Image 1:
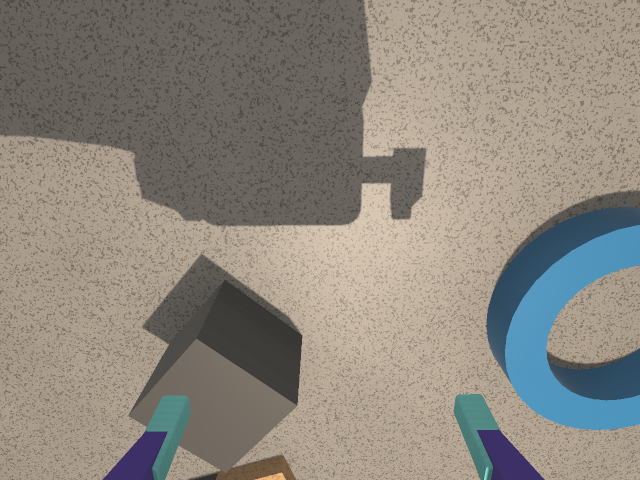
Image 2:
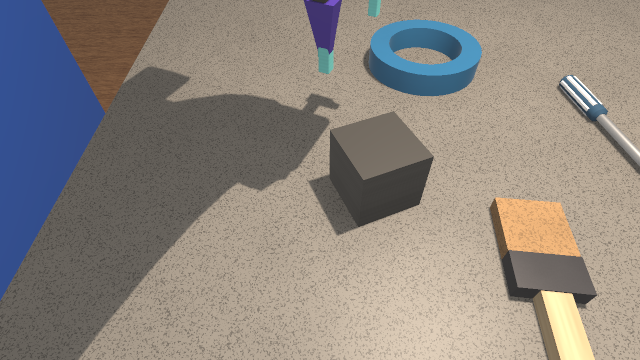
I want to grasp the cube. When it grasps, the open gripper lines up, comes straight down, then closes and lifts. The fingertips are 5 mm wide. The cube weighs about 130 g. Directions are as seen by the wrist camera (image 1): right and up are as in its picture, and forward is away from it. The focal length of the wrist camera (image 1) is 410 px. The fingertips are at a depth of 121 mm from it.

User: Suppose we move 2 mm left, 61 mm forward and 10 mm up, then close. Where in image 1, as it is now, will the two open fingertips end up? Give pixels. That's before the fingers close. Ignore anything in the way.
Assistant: (229, 327) and (404, 326)

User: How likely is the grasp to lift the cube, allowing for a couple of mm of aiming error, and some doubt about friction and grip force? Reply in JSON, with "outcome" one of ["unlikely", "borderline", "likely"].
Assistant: {"outcome": "unlikely"}

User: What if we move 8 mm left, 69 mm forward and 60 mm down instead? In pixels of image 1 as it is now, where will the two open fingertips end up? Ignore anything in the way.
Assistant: (219, 474) and (387, 473)

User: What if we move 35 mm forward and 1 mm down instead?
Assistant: (219, 370) and (423, 369)
